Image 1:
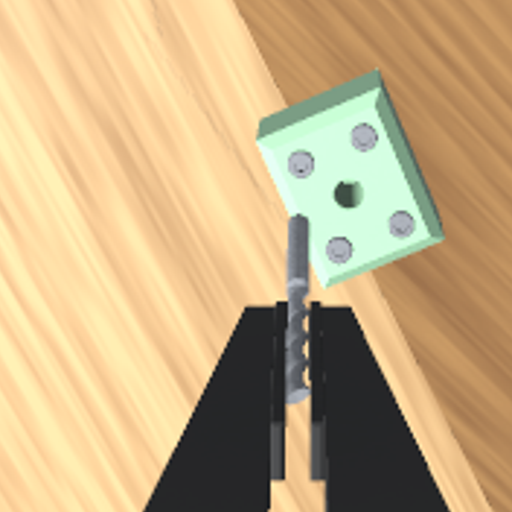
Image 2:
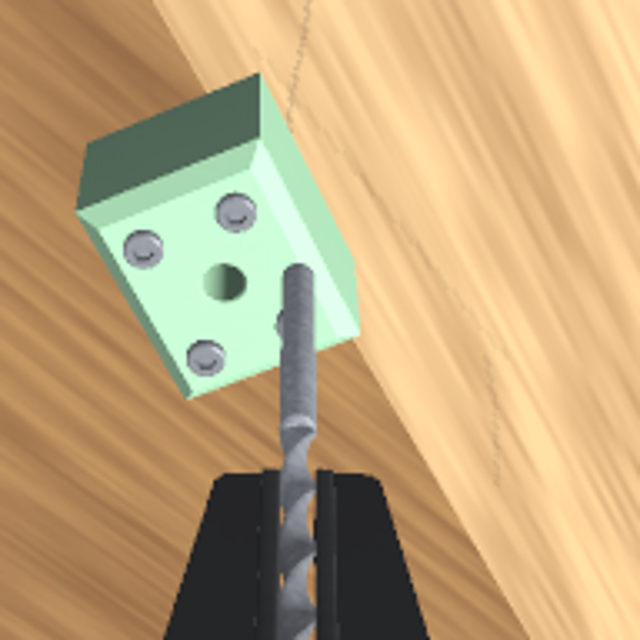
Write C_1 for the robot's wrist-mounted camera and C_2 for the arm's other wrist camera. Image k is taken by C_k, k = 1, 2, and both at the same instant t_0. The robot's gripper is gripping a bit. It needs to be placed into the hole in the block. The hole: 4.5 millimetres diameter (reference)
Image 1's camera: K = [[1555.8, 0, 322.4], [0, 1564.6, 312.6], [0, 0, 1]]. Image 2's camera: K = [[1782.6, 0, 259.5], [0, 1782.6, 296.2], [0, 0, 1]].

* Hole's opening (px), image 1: [349, 194]
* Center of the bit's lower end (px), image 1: [298, 223]
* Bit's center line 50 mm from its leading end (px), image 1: [297, 359]
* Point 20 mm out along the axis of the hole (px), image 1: [350, 232]
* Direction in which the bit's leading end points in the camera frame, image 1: [-0.01, -0.37, 0.93]
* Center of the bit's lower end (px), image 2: [298, 275]
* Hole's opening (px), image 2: [223, 284]
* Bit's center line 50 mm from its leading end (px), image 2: [296, 606]
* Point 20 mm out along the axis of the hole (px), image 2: [219, 400]
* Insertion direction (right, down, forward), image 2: [0.00, -0.54, 0.84]
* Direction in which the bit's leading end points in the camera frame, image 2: [0.02, -0.50, 0.86]
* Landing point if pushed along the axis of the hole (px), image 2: [297, 254]
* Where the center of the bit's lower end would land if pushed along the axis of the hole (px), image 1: [299, 216]

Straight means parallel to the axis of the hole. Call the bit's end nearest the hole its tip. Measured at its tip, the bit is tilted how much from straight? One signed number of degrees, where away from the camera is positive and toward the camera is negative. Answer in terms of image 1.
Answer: -3°

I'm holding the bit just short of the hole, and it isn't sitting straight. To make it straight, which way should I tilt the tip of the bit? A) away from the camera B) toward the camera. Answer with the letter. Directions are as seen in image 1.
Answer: A

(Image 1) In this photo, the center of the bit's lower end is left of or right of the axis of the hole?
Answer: Left

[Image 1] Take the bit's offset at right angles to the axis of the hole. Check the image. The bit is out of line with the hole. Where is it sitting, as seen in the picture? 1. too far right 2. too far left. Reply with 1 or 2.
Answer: 2

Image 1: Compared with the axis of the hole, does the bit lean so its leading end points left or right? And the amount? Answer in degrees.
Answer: Left, 1 degree

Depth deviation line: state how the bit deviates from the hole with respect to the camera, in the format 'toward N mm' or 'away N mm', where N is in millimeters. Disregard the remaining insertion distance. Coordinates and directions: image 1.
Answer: away 3.6 mm

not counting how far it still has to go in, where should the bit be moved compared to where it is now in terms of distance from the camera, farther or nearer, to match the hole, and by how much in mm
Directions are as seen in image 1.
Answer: nearer, 3.6 mm

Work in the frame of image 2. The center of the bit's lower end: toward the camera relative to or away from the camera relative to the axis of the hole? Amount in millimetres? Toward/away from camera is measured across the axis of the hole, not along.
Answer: Toward, 3.5 mm

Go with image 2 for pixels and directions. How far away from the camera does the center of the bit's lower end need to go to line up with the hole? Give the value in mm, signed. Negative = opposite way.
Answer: +3.5
